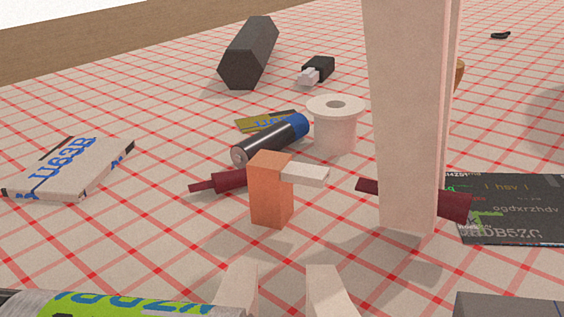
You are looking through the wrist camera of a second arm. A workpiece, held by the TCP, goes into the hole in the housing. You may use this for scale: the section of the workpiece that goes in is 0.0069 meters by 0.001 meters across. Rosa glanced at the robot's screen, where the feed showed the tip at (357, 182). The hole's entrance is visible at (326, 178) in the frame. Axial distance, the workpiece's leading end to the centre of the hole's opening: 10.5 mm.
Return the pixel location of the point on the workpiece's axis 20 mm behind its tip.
(407, 194)

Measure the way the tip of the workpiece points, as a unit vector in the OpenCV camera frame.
[-0.88, -0.21, 0.42]

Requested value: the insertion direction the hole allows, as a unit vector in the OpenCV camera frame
[-0.92, -0.16, 0.36]

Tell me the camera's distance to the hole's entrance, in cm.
18.1 cm

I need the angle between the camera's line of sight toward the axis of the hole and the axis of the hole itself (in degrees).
74.6°

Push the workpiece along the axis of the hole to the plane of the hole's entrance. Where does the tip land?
(331, 178)

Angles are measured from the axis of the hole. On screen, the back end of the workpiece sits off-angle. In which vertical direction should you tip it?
Up

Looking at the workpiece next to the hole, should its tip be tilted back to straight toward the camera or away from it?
Its tip should be tilted back toward the camera.

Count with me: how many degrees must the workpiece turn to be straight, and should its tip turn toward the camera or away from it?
3.5 degrees, toward the camera.

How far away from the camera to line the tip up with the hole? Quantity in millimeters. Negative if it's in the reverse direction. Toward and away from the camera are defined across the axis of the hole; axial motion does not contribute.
-8.5

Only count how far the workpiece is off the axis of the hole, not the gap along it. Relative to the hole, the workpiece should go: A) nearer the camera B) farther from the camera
A

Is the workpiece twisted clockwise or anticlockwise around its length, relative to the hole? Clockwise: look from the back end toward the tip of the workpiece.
anticlockwise
